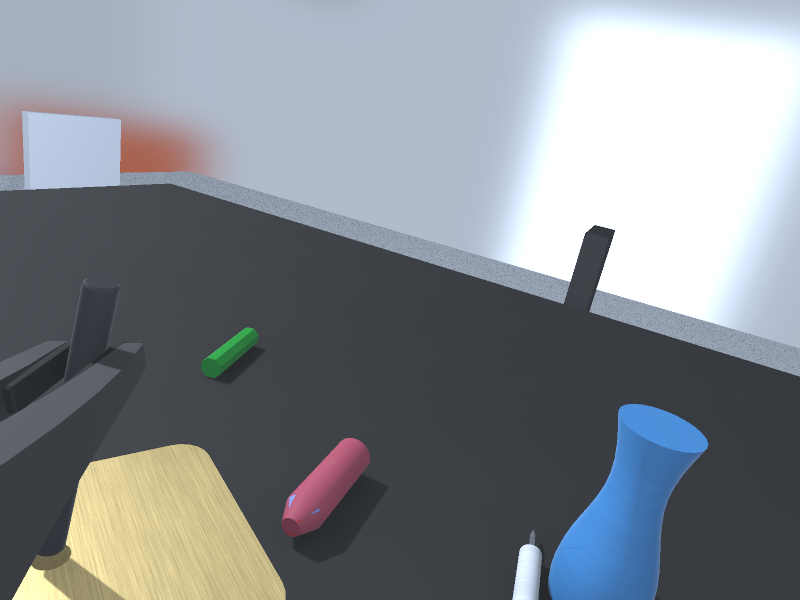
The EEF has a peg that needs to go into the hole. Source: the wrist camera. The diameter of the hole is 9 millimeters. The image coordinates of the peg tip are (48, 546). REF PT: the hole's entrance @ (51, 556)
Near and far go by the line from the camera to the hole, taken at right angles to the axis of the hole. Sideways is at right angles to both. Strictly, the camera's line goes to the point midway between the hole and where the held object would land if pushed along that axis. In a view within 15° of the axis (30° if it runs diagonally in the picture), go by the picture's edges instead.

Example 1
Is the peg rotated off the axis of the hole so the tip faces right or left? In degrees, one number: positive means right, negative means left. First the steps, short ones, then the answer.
Tip at (48, 546)
50 mm back along its center line: (82, 381)
If it were straight, that would be at (44, 373)
The difference has a component of 36.7 px right
At about 5.18 px/mm, that's 36.7 / 5.18 = 7.1 mm
Its upper end leans asin(7.1 / 50) = 8° that way, so its tip points left
Answer: -8
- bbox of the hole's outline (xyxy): [30, 543, 71, 570]
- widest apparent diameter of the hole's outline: 43 px
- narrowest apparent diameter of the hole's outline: 25 px
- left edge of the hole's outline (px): (30, 561)
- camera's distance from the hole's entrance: 18.1 cm
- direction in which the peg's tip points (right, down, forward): [-0.34, 0.89, 0.30]
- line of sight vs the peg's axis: 43 degrees
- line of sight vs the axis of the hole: 46 degrees
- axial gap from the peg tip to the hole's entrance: 4.0 mm
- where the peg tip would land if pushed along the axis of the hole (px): (49, 558)
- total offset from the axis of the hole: 0.8 mm
